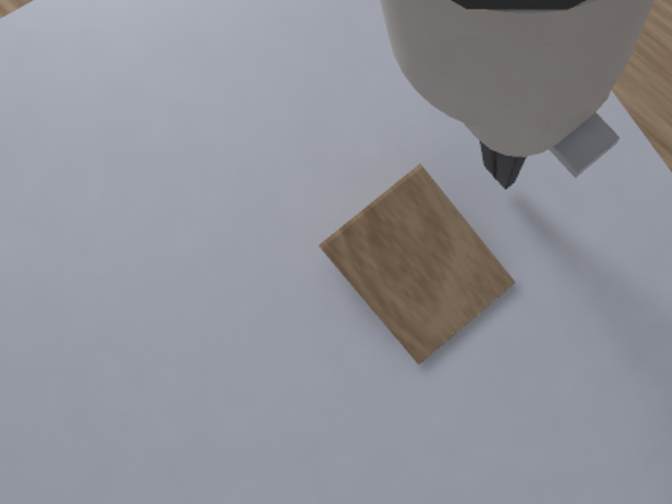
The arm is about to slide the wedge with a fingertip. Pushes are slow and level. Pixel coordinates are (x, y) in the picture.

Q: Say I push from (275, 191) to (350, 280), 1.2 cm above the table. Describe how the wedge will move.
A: It slides, and turns counterclockwise by about 30° (seen from above).
